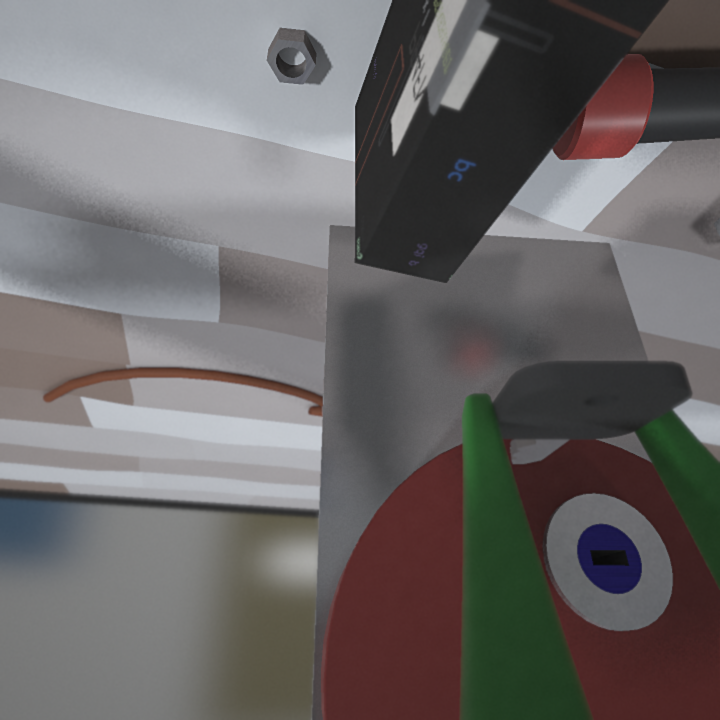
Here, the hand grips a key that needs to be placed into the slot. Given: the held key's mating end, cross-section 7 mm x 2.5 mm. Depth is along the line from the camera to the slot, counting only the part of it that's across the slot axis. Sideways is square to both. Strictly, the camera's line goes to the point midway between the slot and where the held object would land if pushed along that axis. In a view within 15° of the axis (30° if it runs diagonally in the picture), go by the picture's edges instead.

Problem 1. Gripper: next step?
Swing the key's tail end 6 degrees away from the camera, pivoting on its tip. Shift the key 2.32 cm down in the image and 1.08 cm away from the camera. Then slide it straight in.
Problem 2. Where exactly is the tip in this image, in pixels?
(517, 457)
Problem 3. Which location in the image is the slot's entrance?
(609, 557)
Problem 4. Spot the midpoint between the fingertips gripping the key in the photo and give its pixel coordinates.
(558, 403)
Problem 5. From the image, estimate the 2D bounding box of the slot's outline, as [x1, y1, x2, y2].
[589, 549, 629, 565]
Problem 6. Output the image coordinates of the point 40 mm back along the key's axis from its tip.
(613, 375)
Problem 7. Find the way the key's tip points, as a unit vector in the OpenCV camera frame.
[0.00, 0.43, 0.90]
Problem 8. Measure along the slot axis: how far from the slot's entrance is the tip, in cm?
0.88 cm
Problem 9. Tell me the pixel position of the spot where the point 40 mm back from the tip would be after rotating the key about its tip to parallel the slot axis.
(637, 356)
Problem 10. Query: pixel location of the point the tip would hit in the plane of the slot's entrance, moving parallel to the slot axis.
(501, 470)
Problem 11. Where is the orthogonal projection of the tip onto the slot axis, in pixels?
(635, 551)
